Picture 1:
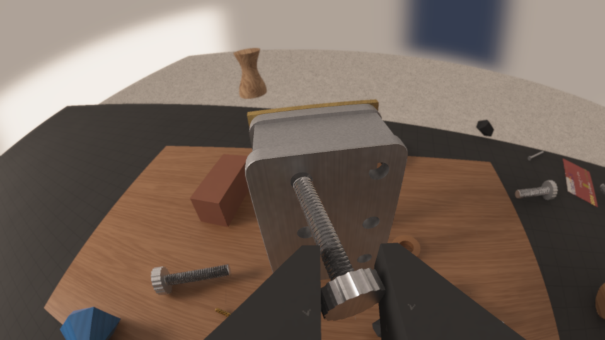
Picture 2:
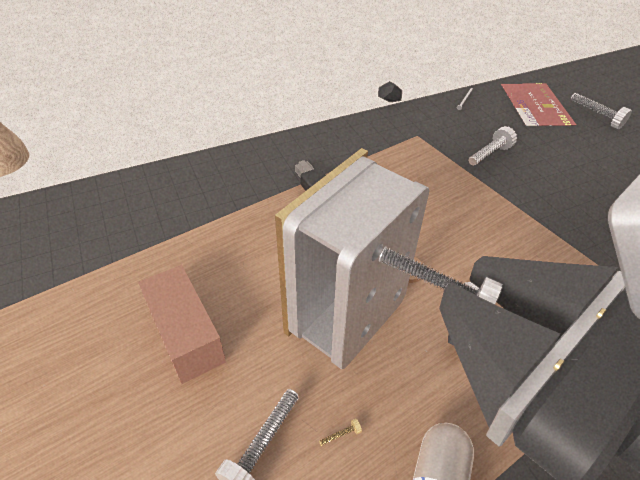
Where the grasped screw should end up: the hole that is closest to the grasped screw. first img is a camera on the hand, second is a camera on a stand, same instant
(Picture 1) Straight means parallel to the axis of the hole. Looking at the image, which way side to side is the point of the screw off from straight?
Left
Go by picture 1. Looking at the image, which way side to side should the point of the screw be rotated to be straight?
Right
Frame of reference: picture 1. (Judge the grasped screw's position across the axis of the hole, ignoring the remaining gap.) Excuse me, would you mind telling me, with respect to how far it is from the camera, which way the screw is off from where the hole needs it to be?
Too near the camera
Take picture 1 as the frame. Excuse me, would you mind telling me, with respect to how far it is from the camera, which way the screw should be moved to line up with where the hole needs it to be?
Farther from the camera
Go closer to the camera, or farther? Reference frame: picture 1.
Farther.
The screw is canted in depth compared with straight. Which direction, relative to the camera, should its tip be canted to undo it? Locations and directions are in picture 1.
Away from the camera
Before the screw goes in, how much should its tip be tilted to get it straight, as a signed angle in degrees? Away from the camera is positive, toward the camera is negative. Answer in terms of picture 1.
+4°
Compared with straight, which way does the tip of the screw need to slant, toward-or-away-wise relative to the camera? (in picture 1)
Away from the camera
